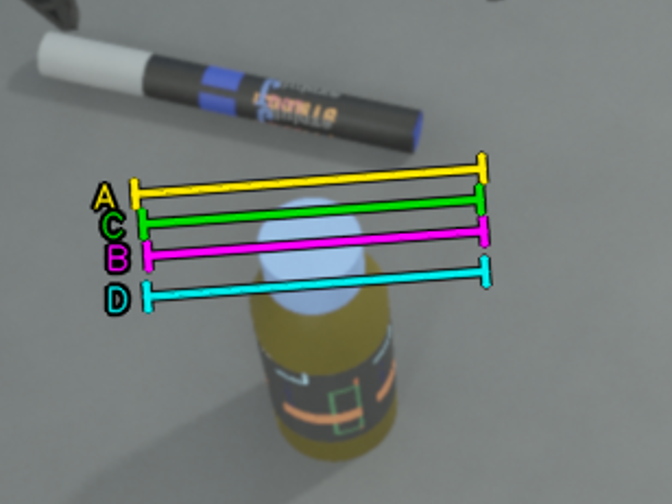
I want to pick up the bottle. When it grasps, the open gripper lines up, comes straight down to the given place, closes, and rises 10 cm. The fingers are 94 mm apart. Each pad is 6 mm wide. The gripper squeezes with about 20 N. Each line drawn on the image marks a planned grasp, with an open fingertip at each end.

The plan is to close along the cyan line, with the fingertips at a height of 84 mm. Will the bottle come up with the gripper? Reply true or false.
true
